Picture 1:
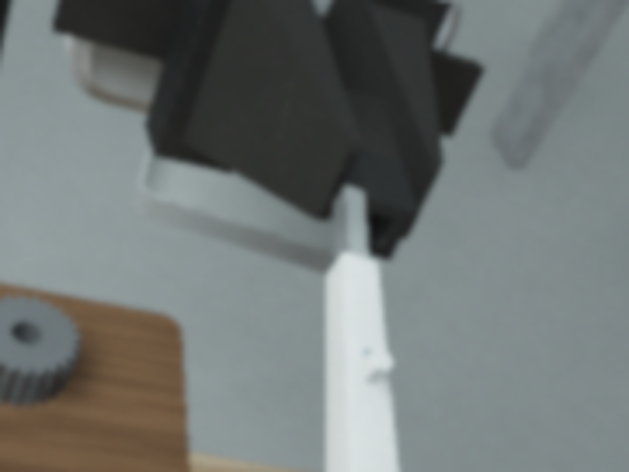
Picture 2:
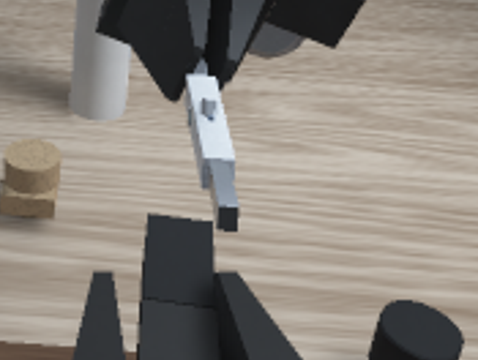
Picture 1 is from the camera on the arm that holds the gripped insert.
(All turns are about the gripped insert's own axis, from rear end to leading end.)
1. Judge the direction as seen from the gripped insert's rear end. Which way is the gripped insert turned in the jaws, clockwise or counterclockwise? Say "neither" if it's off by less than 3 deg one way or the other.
Clockwise

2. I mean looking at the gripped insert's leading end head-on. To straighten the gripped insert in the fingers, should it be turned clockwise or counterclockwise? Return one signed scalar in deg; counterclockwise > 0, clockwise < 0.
-20

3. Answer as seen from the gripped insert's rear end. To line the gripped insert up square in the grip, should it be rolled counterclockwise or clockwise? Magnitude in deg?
Counterclockwise, 20 deg

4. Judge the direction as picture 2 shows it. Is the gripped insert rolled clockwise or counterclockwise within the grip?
Counterclockwise
